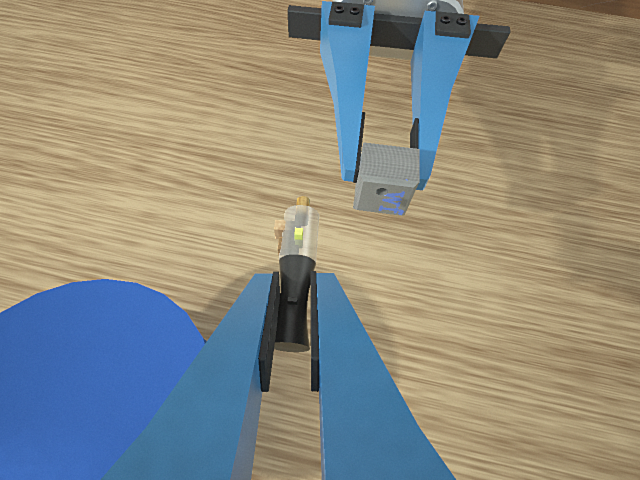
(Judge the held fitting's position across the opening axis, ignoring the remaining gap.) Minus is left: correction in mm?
27.6 mm
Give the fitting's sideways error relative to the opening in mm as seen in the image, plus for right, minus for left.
-27.6 mm
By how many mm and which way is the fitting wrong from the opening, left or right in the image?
27.6 mm left
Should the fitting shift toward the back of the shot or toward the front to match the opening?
Toward the back
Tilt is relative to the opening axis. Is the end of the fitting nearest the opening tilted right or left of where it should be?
left
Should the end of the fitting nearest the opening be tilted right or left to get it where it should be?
right
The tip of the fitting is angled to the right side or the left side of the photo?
It is angled to the left side.
